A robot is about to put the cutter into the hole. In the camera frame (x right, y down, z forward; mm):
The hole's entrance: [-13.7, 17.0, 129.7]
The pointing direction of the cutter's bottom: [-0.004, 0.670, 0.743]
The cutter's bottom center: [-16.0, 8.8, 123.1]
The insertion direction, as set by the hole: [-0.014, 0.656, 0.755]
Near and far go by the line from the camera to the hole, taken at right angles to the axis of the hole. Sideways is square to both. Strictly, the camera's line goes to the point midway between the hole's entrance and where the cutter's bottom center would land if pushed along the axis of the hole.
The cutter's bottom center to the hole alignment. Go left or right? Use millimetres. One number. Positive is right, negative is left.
2.1

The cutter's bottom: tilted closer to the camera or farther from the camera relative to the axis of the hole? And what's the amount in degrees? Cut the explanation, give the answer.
1° closer

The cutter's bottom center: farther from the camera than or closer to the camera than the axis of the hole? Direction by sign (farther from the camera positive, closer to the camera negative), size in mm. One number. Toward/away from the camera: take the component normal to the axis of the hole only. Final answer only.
2.3
